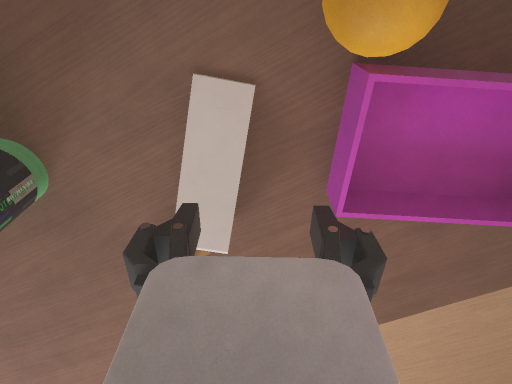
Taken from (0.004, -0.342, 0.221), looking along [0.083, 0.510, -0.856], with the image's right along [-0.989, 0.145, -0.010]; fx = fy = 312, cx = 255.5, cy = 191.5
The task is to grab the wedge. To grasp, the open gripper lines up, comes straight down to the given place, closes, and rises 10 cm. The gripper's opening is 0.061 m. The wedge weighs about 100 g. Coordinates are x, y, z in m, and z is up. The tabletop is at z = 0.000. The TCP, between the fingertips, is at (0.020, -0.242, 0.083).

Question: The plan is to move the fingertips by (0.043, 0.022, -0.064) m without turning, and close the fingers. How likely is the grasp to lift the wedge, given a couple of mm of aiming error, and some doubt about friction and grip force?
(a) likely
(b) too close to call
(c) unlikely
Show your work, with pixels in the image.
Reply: Open fingertips: (165, 198) and (244, 200)
Their height above the table: 0.019 m
Way in: clear.
The fingers overlap it by 0.019 m from their tips.
Width at the pads: 0.045 m
Once gripped, the pads press on it about 10° from head-on.
Weight: about 100 g
Center of mass: (210, 184), 0.012 m horizontally from the middle of where it's gripped
The pads can hold that.
Answer: a

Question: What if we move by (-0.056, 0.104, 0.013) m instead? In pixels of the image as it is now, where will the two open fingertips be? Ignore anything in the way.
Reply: (315, 345) and (407, 347)
